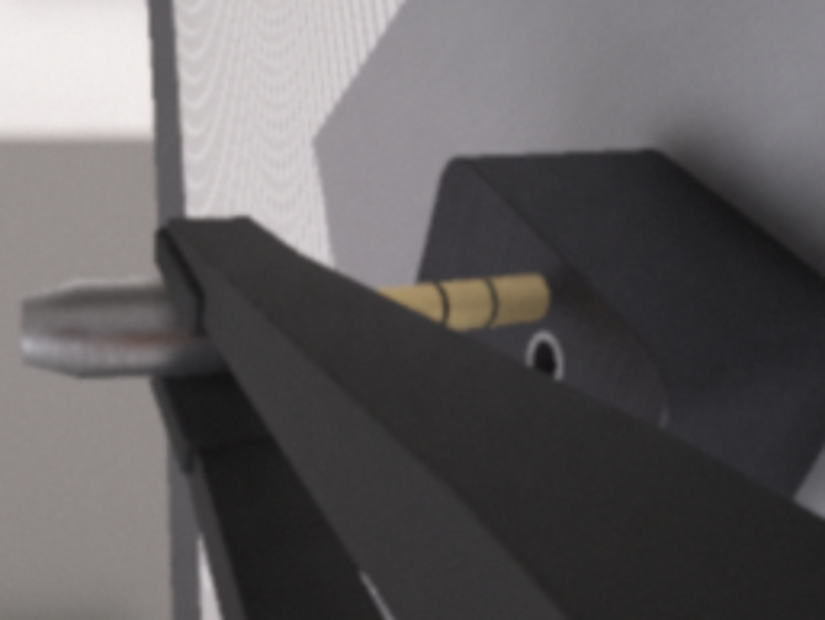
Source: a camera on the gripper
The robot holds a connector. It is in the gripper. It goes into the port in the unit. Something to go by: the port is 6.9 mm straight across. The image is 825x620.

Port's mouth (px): [544, 362]
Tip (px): [540, 296]
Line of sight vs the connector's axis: 56°
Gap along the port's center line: 2.7 mm
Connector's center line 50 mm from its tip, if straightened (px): [188, 325]
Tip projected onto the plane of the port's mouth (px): [555, 294]
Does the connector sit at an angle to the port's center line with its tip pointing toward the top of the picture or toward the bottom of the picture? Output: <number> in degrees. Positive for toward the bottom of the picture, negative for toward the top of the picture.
0
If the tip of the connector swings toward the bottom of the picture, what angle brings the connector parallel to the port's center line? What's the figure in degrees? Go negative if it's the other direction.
0
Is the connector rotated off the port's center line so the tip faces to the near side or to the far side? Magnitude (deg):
0°
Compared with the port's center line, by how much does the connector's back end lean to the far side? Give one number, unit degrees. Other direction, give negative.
0
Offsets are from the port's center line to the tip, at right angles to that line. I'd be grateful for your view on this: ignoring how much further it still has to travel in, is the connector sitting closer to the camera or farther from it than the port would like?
closer
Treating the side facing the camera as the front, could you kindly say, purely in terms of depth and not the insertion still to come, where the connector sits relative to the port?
In front of it
